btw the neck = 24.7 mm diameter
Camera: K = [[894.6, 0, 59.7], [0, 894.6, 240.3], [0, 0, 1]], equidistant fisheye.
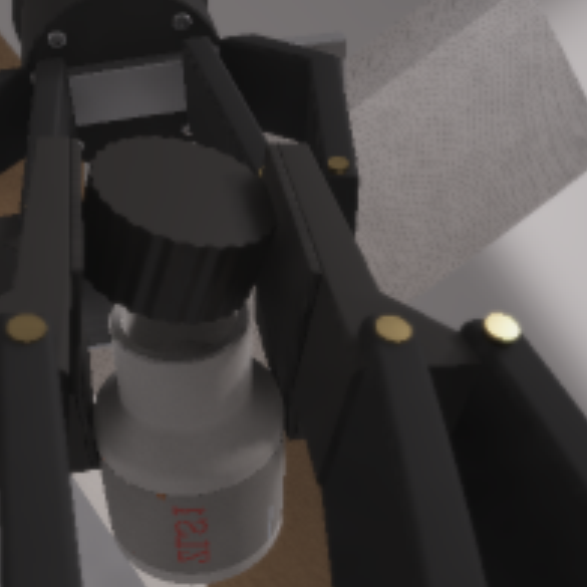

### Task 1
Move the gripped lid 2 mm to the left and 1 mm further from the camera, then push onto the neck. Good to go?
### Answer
No. That move goes the wrong way. Tilt the gripped lid's back end 19° to the left, pivoting on its leading end. Shift the gripped lid 2 mm to the right and 1 mm further from the camera. Then guide it straight on.
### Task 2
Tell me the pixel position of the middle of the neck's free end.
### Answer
[179, 314]
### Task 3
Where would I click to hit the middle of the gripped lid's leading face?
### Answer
[163, 261]
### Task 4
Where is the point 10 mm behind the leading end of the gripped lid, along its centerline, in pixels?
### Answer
[178, 212]
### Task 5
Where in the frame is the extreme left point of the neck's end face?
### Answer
[111, 321]
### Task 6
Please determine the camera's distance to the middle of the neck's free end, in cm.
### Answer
15.5 cm
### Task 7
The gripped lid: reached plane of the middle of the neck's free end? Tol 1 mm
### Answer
No
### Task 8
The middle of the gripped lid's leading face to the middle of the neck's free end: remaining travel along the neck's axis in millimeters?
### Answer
12 mm
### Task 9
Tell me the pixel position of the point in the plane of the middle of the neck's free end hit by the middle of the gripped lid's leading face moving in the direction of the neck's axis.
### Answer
[169, 319]
